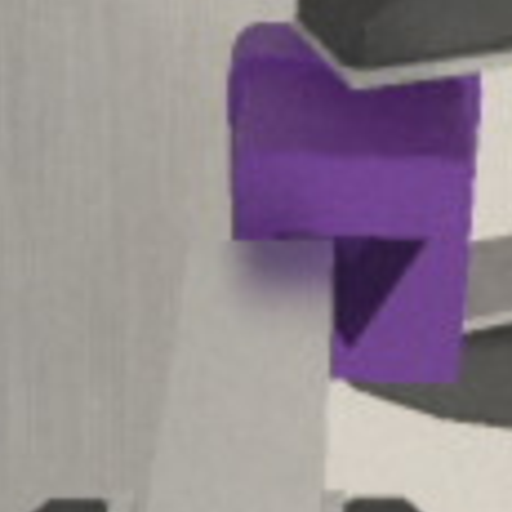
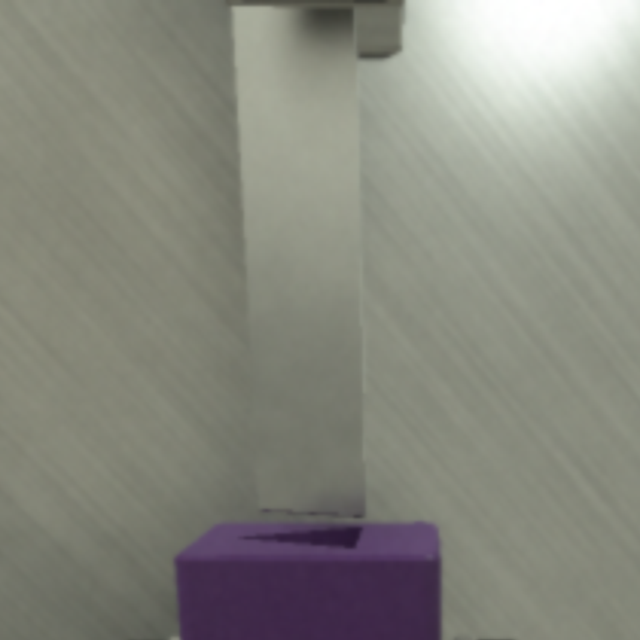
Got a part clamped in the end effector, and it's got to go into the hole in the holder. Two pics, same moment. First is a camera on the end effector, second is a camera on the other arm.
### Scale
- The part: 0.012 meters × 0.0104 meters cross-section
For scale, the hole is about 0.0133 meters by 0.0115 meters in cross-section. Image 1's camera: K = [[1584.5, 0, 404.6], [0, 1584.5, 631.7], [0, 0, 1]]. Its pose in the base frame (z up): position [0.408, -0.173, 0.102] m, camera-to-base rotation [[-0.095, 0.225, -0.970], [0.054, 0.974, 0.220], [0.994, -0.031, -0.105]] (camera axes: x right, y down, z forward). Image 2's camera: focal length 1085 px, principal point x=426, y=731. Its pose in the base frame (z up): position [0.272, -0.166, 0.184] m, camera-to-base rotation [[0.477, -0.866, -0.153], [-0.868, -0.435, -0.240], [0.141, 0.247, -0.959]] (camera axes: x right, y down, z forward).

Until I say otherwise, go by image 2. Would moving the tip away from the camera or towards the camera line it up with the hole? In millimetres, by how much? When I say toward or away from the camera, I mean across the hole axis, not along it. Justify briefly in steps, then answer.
Image 2: tip at x=331, y=510, hole at x=317, y=537
Image 1: tip at x=265, y=274, hole at x=350, y=276
Let g be the gap along the axis, d the offset away from image 2's camera, and s the offset to the right in image 2
s ≈ 1.4 mm
In image 2 it looks 2.5 mm out along the axis: 0.99 g + 0.15 d = 2.5
In image 1 it looks -7.4 mm across the axis (right is positive): -1.0 d - 0.09 s = -7.4
Solving: g = 1.4 mm, d = 7.3 mm
Final answer: 7.3 mm towards

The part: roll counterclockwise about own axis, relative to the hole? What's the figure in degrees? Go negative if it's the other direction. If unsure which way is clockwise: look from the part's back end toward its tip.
2

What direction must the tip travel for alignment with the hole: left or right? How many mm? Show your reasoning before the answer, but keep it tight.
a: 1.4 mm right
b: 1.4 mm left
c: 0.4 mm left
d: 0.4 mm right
Tip at x=331, y=510, hole at x=317, y=537
Gap along the axis ≈ 1.4 mm
Pushed straight in, it lands at x=331, y=525
Its miss has a component of 14.7 px right
Scale that way ≈ 10.69 px/mm
Offset = 14.7 / 10.69 = 1.4 mm
Final answer: b
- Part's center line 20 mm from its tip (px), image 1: x=252, y=406
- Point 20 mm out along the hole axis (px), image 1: x=348, y=406
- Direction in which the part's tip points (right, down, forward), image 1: [-0.02, -0.67, 0.74]
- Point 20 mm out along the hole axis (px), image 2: x=308, y=300
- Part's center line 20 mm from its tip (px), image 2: x=323, y=287
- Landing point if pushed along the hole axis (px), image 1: x=266, y=266
